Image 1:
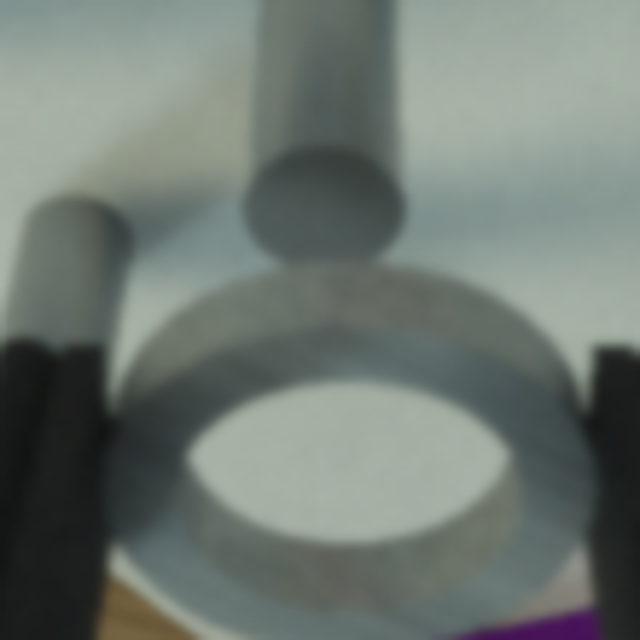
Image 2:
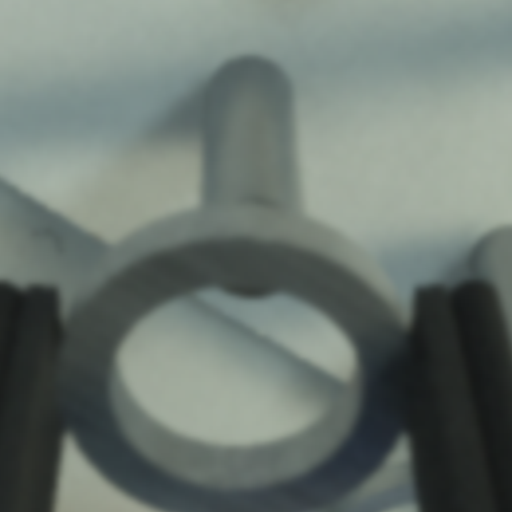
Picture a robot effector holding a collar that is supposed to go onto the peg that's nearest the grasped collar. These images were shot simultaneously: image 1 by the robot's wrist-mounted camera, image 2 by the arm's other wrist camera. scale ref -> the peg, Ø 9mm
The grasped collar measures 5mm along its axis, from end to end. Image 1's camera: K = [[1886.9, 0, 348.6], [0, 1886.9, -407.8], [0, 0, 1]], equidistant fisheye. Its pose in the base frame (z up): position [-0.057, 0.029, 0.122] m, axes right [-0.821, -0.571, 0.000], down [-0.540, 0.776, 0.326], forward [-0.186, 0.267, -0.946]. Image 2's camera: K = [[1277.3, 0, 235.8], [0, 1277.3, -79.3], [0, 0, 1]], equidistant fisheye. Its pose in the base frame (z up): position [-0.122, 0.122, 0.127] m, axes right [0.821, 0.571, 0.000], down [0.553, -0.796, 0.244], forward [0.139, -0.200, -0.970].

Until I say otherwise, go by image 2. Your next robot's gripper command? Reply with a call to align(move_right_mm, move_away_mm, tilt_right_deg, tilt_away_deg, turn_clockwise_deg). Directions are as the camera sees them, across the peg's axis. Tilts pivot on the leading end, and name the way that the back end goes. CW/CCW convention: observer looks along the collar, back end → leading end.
align(1.3, 1.3, 0, 0, 0)
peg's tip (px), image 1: (324, 211)
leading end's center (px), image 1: (348, 434)
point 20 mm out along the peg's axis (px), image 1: (319, 468)
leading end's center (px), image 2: (236, 351)
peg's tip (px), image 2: (253, 250)
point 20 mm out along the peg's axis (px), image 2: (257, 397)
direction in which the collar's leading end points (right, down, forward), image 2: [0.00, -0.24, 0.97]
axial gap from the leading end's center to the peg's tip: 16.4 mm
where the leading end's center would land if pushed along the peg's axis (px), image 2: (236, 236)
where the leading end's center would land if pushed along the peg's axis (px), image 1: (348, 228)
